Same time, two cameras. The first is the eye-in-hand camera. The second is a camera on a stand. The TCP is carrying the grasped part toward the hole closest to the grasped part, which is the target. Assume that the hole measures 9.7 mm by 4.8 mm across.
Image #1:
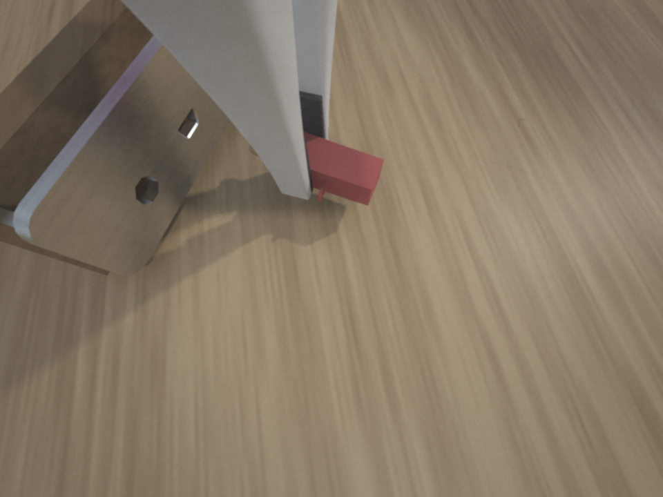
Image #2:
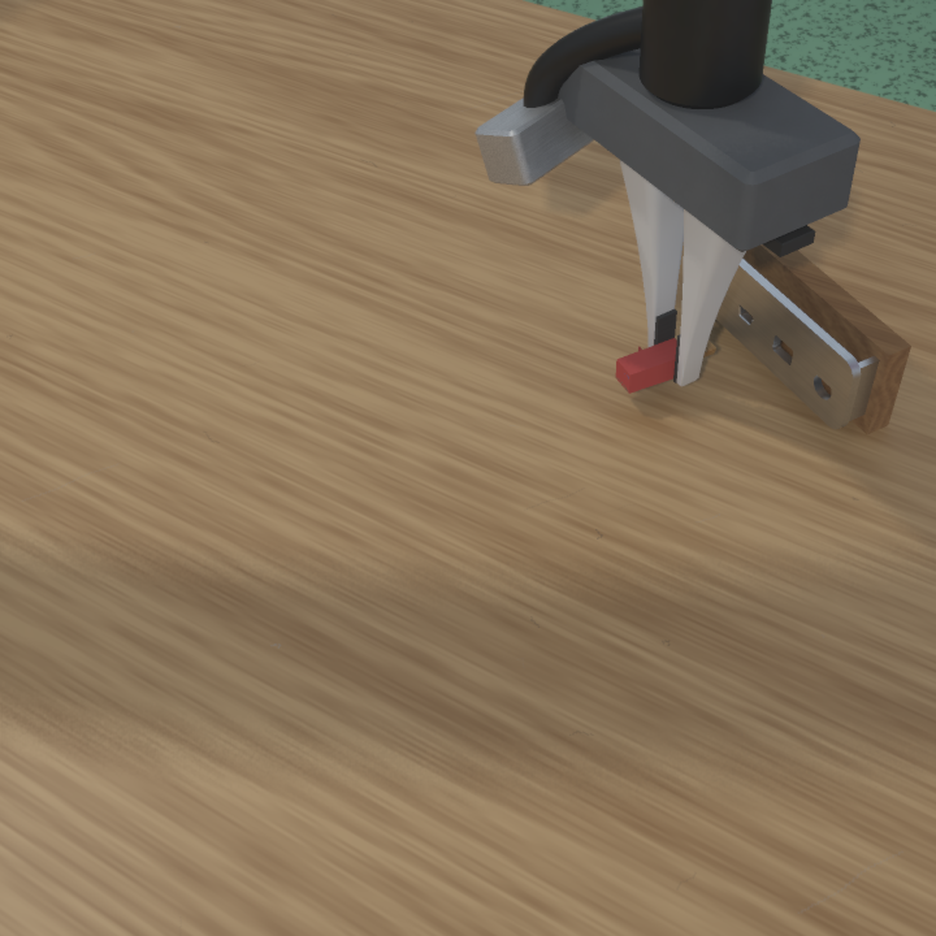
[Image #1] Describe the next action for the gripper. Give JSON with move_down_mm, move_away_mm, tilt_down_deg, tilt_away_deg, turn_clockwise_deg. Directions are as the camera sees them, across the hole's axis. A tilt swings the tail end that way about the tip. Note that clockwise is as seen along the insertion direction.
{"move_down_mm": 0.1, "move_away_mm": -6.5, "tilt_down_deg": -3, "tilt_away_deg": 2, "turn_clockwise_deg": 2}
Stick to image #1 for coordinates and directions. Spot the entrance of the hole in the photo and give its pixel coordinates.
[189, 124]
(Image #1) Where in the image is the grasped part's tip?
[255, 143]
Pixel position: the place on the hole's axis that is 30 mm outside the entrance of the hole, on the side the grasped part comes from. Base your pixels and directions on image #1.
[273, 148]
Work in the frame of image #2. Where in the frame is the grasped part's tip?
[710, 345]
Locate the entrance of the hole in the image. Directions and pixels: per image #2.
[745, 315]
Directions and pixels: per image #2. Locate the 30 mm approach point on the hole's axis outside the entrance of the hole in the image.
[688, 338]
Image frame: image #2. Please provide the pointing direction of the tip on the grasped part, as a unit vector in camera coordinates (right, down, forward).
[0.91, -0.32, 0.27]
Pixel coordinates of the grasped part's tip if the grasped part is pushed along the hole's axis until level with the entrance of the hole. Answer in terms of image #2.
[749, 329]
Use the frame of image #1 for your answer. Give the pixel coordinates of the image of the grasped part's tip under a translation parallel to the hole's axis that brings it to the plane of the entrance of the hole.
[202, 127]
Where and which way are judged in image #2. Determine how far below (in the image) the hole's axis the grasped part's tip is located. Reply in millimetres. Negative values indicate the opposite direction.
6.4
